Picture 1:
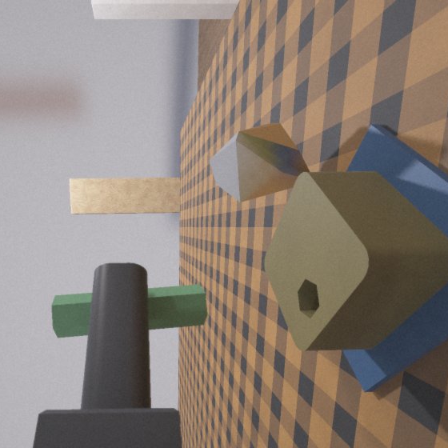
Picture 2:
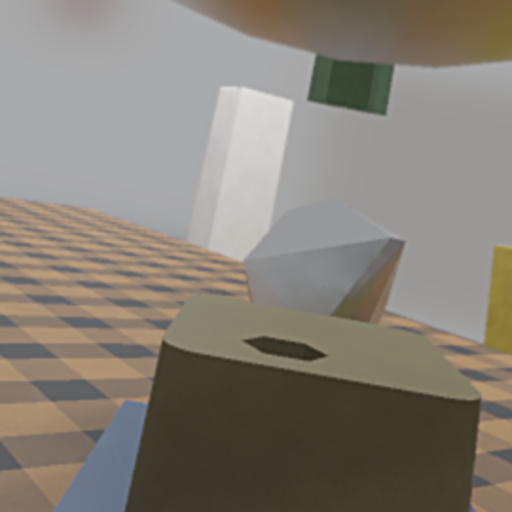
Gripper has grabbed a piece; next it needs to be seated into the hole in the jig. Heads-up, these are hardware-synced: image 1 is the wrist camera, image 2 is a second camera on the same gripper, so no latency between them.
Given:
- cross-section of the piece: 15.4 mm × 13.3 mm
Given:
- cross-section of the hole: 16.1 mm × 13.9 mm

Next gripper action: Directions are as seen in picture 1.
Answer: Tilt the piece's tail end 3.5° up in the image and 3.2° away from the camera, pivoting on its tip. Twist it 6.0° counterclockwise, as seen from its tail end. Shift the piece 1.5 mm up in the image and 5.3 mm away from the camera. Then guide it straight in.
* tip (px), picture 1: [201, 304]
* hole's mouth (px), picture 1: [307, 298]
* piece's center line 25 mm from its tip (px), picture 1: [135, 310]
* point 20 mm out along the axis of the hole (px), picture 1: [257, 299]
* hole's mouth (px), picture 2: [285, 348]
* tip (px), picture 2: [346, 108]
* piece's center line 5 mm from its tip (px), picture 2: [351, 82]
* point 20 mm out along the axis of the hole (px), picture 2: [305, 231]
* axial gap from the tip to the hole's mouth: 43.3 mm
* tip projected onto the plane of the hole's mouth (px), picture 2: [304, 357]
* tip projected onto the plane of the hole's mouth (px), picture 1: [315, 302]
